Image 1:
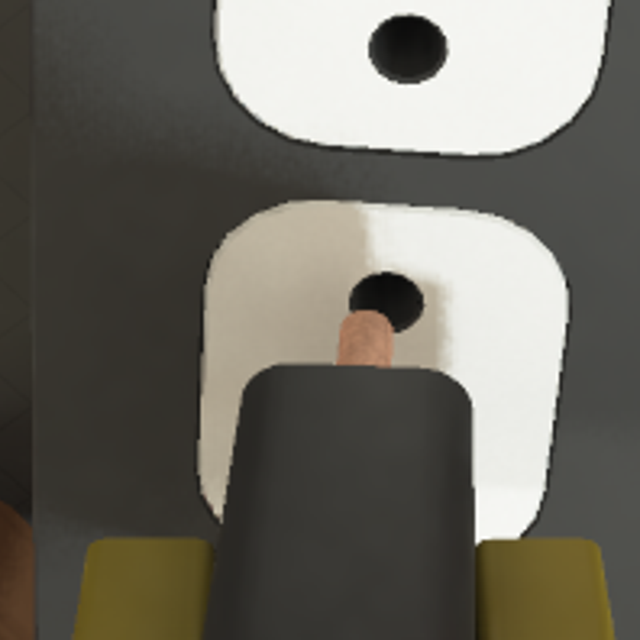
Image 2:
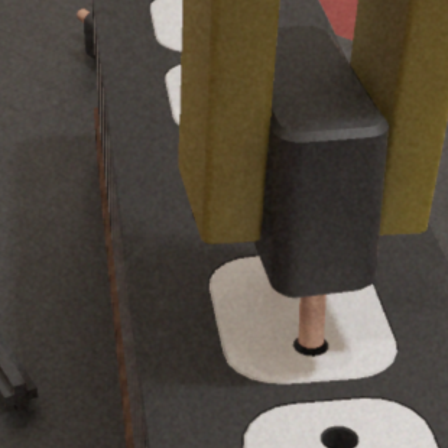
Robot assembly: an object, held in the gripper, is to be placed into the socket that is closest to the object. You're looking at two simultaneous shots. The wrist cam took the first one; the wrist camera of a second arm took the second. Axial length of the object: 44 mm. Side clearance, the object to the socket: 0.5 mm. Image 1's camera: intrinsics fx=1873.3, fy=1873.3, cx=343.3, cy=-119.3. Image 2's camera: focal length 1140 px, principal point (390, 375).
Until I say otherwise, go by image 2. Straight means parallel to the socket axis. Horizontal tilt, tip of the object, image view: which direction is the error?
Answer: Right
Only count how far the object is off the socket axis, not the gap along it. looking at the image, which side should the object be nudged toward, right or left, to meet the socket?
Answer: right
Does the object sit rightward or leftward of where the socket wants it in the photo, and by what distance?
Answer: Leftward, 0.6 mm
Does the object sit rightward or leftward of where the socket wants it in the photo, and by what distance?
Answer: Leftward, 0.6 mm
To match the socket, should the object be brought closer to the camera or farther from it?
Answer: Farther
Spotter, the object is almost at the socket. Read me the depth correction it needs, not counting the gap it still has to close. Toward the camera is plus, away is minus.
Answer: -1.5 mm
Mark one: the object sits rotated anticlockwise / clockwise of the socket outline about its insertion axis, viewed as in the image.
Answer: anticlockwise
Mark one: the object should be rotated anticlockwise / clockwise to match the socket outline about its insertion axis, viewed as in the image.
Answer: clockwise
